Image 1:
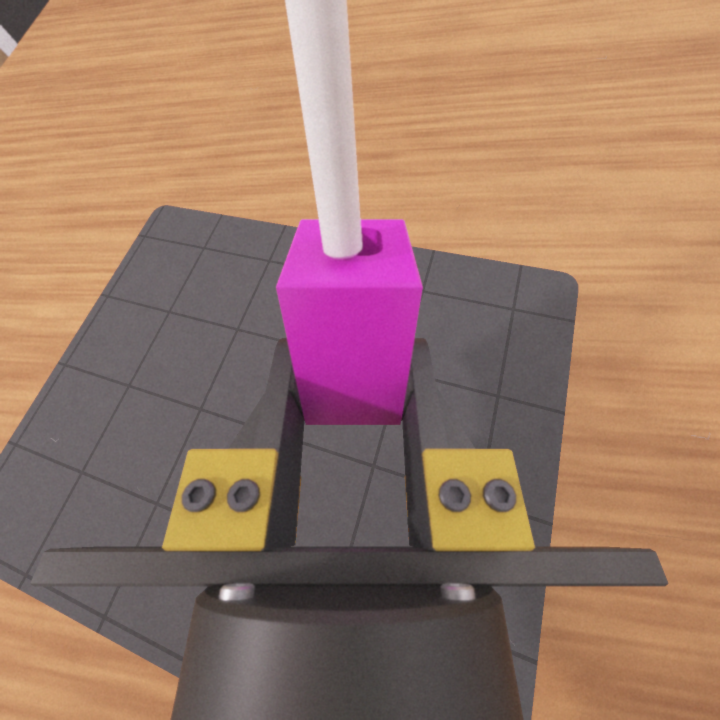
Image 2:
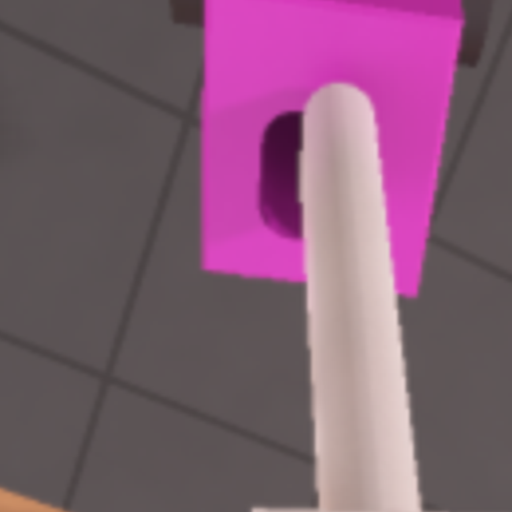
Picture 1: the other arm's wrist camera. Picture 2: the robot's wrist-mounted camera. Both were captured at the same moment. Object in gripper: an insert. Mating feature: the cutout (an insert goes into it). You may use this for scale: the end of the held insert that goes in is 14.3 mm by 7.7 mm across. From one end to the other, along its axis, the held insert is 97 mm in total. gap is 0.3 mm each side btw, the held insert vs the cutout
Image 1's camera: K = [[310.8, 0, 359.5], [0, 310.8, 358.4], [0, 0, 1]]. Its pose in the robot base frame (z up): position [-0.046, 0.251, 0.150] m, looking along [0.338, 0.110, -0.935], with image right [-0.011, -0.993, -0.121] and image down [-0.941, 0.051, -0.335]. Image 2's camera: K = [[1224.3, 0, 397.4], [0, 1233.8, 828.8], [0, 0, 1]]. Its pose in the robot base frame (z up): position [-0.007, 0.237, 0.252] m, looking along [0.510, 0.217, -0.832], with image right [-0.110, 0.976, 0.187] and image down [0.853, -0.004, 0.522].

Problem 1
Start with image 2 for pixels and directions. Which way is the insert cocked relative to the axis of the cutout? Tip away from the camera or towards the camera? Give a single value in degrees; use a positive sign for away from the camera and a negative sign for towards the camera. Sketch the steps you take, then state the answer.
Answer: Tip at [336, 147]
50 mm back along its center line: [362, 453]
If it were straight, that would be at [325, 451]
The difference has a component of 0.4 px towards the camera
At about 9.01 px/mm, that's 0.4 / 9.01 = 0.0 mm
Its tail end leans asin(0.0 / 50) = 0° that way
Answer: 0
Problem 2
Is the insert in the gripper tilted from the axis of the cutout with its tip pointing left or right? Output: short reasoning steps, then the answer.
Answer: Tip at [336, 147]
50 mm back along its center line: [362, 453]
If it were straight, that would be at [325, 451]
The difference has a component of 36.9 px right
At about 11.21 px/mm, that's 36.9 / 11.21 = 3.3 mm
Its tail end leans asin(3.3 / 50) = 4° that way, so its tip points left
Answer: Left
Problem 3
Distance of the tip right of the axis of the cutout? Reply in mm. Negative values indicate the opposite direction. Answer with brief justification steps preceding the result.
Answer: Tip at [336, 147], cutout at [295, 178]
Gap along the axis ≈ 1.2 mm
Pushed straight in, it lands at [336, 141]
Its miss has a component of 39.5 px right
Scale that way ≈ 8.87 px/mm
Offset = 39.5 / 8.87 = 4.5 mm
Answer: 4.5
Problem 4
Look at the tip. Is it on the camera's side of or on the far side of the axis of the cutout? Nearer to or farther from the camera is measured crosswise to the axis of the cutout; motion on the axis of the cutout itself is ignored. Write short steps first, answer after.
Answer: Image 2: tip at [336, 147], cutout at [295, 178]
Image 1: tip at [343, 244], cutout at [363, 240]
Let g be the gap along the axis, d the offset away from image 2's camera, and s the offset to the right in image 2
s ≈ 4.5 mm
In image 2 it looks -3.5 mm out along the axis: 0.49 g + 0.87 d - 0.02 s = -3.5
In image 1 it looks -0.8 mm out along the axis: 0.92 g + 0.4 d - 0.02 s = -0.8
Solving: g = 1.2 mm, d = -4.6 mm
Answer: Camera's side
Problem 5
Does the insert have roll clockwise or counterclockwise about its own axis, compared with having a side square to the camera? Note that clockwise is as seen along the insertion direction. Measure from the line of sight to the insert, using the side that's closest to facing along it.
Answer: Clockwise
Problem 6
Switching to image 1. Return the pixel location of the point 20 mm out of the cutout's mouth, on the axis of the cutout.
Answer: [364, 130]
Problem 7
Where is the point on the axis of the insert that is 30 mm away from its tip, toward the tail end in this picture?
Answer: [321, 39]
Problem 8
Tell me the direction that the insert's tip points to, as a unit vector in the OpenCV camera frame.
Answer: [0.07, 0.71, 0.70]
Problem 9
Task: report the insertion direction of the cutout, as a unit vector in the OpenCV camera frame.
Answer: [0.00, 0.72, 0.70]
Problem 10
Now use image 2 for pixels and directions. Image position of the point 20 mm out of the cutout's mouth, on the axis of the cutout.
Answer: [288, 283]
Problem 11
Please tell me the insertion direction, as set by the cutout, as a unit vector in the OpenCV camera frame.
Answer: [-0.01, -0.84, 0.54]
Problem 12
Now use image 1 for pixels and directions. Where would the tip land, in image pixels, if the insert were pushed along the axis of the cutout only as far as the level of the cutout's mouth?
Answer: [343, 250]
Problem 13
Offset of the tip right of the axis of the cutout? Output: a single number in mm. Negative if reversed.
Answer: -4.4
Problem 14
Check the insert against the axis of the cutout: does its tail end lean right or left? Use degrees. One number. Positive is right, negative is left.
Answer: -4
